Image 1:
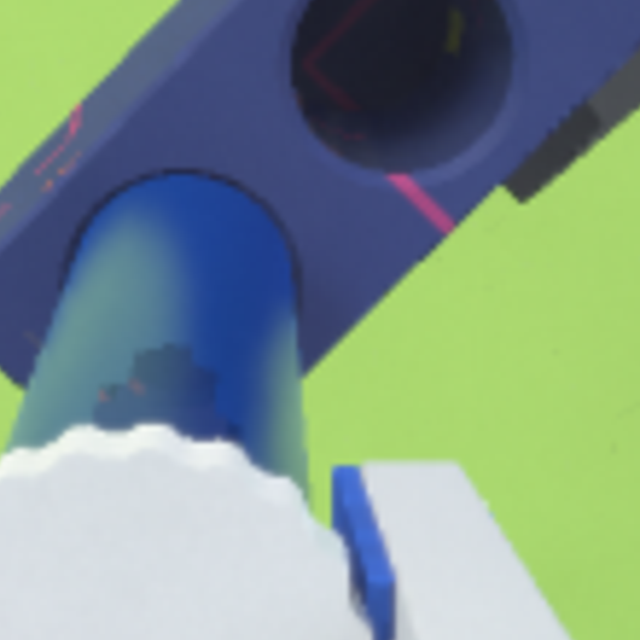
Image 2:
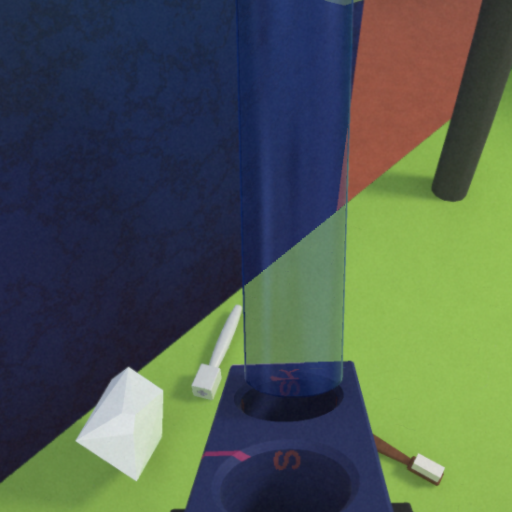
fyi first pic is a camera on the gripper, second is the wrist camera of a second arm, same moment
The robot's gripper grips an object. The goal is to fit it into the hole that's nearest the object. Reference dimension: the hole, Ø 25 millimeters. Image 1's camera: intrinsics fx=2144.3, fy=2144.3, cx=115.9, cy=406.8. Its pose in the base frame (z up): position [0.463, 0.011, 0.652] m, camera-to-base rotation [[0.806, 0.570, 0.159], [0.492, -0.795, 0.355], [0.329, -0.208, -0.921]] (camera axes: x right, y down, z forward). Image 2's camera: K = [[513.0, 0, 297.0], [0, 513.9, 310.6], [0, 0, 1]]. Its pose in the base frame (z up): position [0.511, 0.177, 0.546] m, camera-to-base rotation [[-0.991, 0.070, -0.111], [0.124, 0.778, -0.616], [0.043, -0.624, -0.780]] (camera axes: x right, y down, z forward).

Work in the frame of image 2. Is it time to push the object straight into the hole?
Not yet. Swing the object's rear end 2° to the left, pivoting on its leading end. Shift the object 1 mm to the left and 2 mm further from the camera. Then guide it straight in.
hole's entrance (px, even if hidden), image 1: (181, 289)
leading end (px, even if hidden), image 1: (182, 281)
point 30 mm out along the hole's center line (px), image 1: (187, 356)
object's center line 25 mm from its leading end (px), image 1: (175, 335)
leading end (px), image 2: (293, 379)
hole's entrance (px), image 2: (288, 394)
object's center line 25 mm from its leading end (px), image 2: (293, 280)
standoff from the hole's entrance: 5 mm
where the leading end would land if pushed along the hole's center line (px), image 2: (294, 397)
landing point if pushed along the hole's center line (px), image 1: (181, 271)
